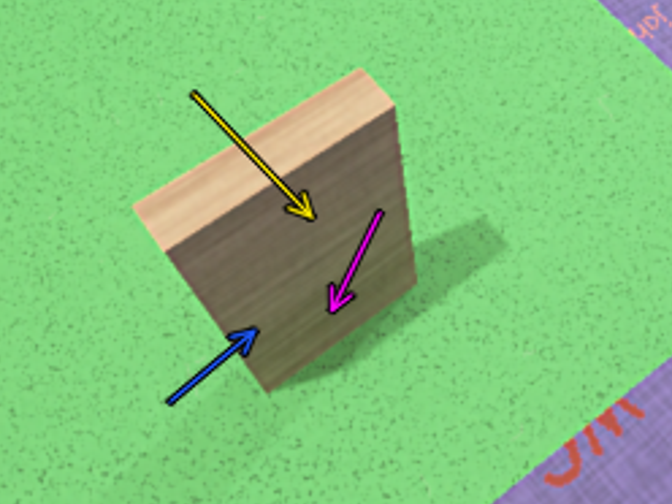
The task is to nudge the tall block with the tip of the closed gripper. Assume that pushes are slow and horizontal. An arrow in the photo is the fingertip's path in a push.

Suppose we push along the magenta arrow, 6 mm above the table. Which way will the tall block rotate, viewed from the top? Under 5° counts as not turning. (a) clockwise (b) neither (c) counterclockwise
a
